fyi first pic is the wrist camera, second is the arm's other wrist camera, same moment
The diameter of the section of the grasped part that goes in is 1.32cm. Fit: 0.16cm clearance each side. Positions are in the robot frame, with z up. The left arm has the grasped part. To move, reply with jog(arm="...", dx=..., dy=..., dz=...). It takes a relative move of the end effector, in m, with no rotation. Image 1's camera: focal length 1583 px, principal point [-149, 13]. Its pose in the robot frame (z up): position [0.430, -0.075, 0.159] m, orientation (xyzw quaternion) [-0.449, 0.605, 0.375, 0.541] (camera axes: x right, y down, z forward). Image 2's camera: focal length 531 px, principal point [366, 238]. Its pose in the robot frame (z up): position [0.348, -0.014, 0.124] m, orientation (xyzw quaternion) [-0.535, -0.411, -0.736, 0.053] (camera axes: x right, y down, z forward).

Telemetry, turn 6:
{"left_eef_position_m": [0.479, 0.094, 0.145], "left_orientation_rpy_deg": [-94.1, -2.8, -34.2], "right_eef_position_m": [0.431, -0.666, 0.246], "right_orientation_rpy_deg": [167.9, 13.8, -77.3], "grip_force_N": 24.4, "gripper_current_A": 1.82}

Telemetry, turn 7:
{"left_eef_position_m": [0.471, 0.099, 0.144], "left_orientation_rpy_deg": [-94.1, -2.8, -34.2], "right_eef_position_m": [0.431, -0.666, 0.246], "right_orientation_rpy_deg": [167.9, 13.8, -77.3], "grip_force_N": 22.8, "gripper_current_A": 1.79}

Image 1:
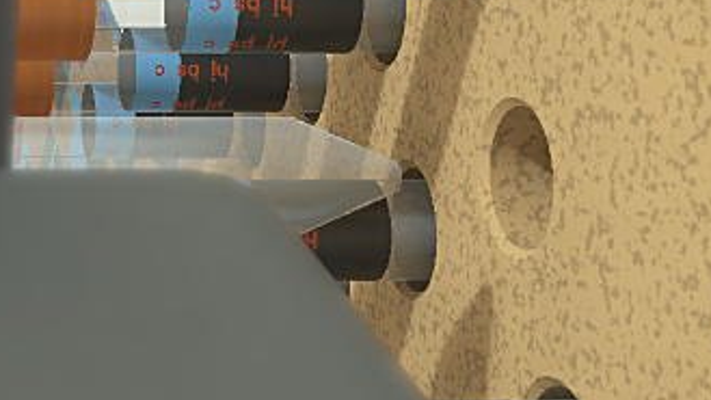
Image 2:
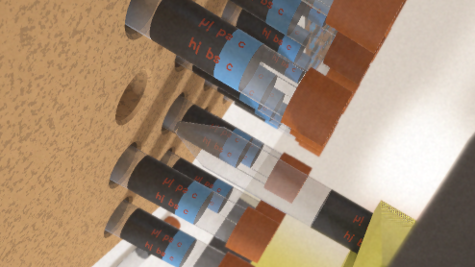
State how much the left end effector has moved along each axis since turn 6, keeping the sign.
[-0.008, 0.005, -0.001]
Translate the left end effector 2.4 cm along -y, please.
jog(arm="left", dx=0.000, dy=-0.024, dz=0.000)
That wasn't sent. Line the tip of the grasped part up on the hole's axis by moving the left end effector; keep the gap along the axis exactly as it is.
jog(arm="left", dx=0.000, dy=0.002, dz=0.000)
